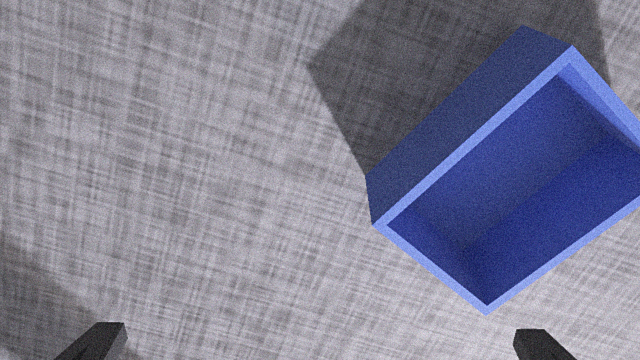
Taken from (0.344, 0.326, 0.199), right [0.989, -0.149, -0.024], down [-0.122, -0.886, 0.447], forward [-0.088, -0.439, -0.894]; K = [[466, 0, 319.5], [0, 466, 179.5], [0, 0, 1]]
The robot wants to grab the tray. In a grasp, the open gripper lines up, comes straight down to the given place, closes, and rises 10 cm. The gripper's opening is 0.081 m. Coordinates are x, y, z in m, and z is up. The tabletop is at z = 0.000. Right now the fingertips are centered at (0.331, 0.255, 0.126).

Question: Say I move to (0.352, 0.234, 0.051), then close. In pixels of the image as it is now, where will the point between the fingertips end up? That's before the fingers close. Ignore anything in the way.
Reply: (389, 220)

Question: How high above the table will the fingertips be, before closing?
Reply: 0.051 m

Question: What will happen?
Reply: The fingers miss it, and close on air.

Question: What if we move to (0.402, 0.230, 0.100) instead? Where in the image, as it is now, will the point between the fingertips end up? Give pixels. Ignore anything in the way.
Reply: (593, 307)

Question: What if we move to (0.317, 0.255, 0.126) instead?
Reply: (252, 339)
